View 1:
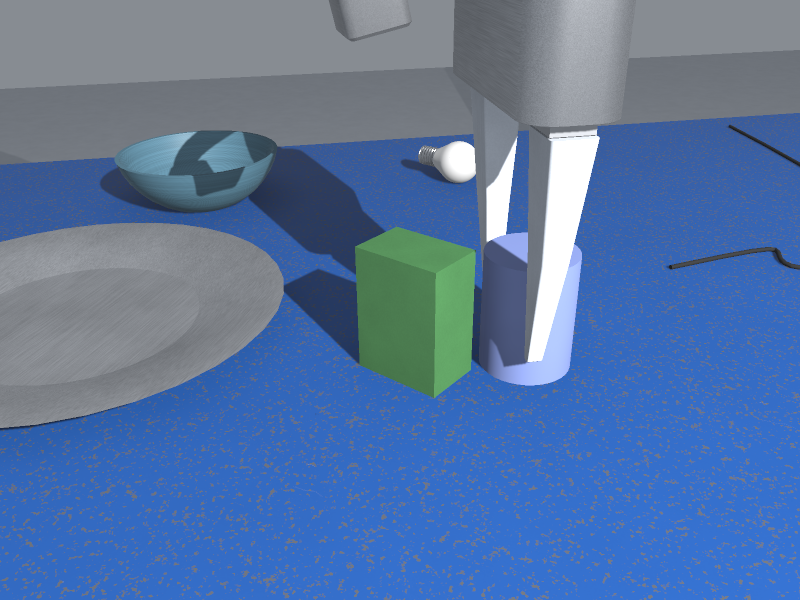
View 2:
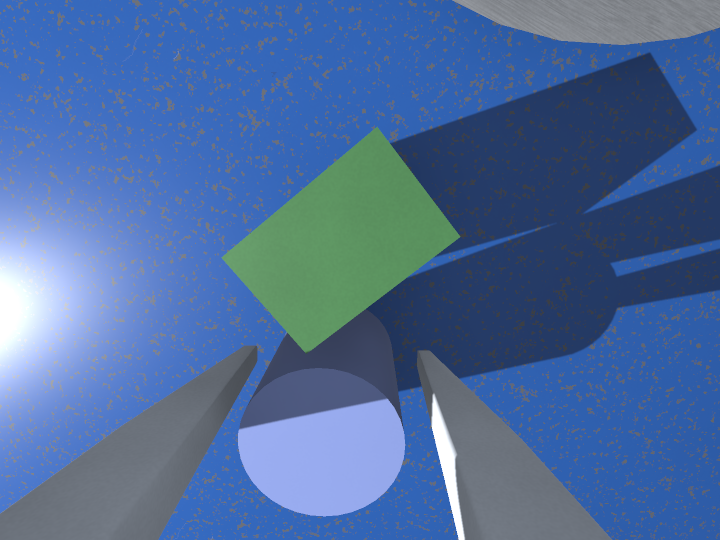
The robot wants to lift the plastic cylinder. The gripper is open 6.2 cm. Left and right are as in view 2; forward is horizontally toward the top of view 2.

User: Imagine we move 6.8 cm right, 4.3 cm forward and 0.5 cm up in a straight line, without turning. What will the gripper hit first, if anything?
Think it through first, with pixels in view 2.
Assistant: Path of the gripper's tip: (337, 355) to (530, 247)
Height above the table: 2.0 cm to 2.5 cm
After 0.9 cm, a finger hits the plastic cylinder at (242, 418).
Answer: The plastic cylinder
